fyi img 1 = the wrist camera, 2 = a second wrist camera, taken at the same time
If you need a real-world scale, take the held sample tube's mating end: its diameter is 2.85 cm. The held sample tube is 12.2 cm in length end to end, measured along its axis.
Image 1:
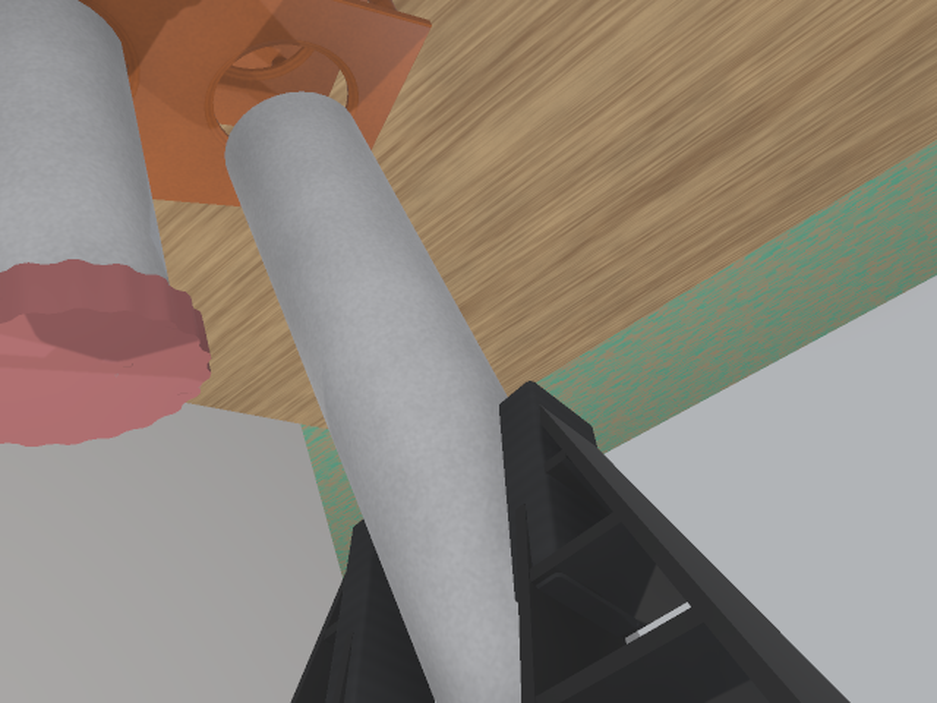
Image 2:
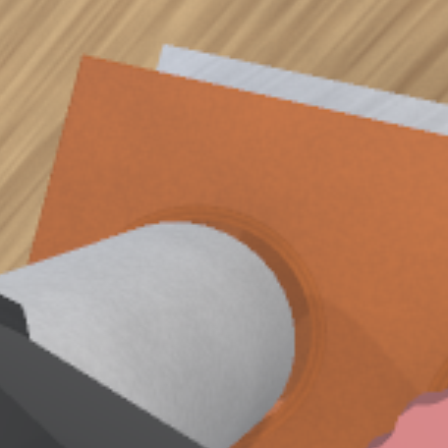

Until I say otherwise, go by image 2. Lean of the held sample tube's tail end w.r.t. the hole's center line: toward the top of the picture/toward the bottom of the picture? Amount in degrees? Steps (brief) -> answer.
Leading end at (179, 334)
20 mm back along its center line: (124, 366)
If it were straight, that would be at (135, 352)
The difference has a component of 14.0 px toward the bottom of the picture
At about 8.82 px/mm, that's 14.0 / 8.82 = 1.6 mm
Its tail end leans asin(1.6 / 20) = 5° that way, so its leading end points toward the top of the picture
Final answer: Down, 5°
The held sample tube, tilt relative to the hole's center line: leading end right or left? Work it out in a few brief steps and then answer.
Leading end at (179, 334)
20 mm back along its center line: (124, 366)
If it were straight, that would be at (135, 352)
The difference has a component of 10.9 px left
At about 8.81 px/mm, that's 10.9 / 8.81 = 1.2 mm
Its tail end leans asin(1.2 / 20) = 3° that way, so its leading end points right
Final answer: Right
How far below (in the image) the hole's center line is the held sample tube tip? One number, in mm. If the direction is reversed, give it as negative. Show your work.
Leading end at (179, 334), hole at (194, 330)
Gap along the axis ≈ 11.9 mm
Pushed straight in, it lands at (201, 325)
Its miss has a component of 5.3 px toward the top of the picture
Scale that way ≈ 7.52 px/mm
Offset = 5.3 / 7.52 = 0.7 mm
Final answer: -0.7
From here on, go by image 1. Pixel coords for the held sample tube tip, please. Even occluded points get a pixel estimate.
(293, 148)
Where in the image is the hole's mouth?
(284, 107)
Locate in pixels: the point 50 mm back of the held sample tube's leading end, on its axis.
(377, 328)
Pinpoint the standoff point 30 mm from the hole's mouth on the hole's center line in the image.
(319, 209)
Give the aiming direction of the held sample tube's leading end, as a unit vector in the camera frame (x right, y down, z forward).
[-0.42, -0.77, 0.47]
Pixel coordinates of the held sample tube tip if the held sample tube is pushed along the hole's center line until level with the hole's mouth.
(280, 110)
